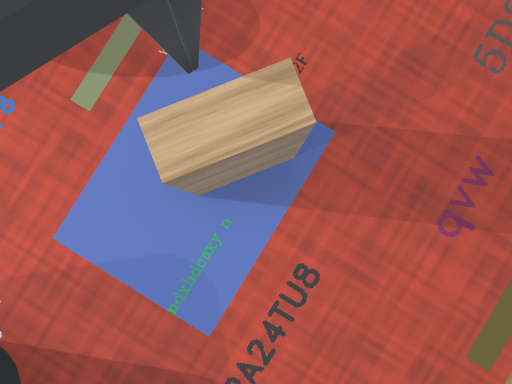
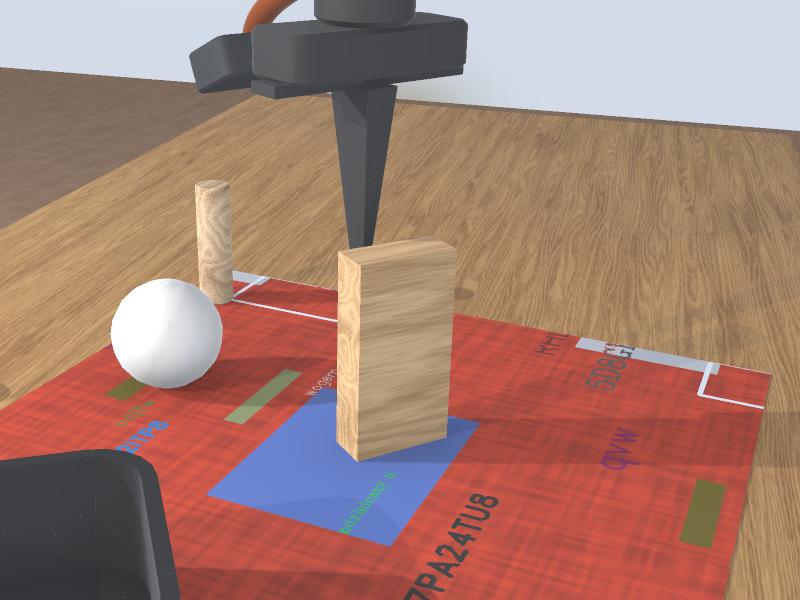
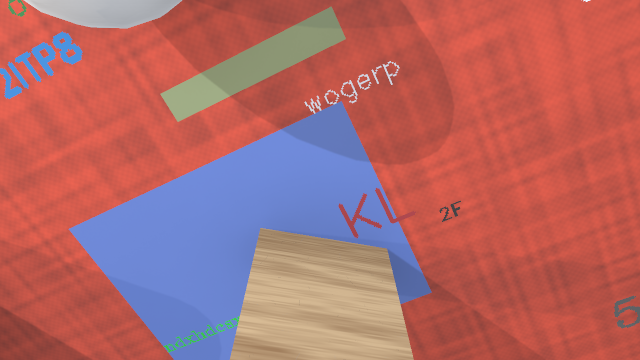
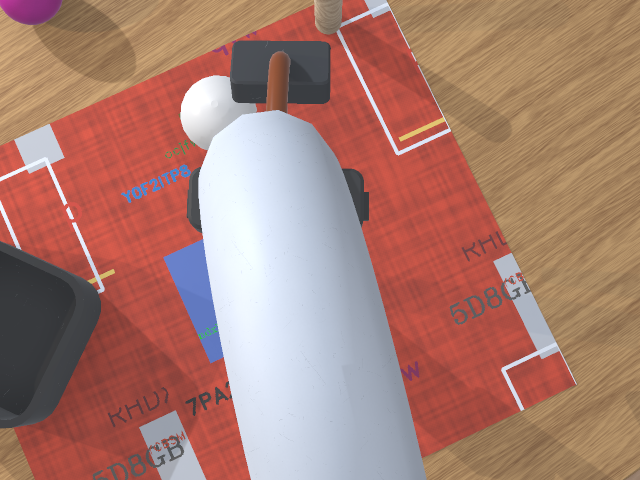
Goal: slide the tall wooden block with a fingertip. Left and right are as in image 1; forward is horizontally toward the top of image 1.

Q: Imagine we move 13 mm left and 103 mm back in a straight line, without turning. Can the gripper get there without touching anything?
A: No
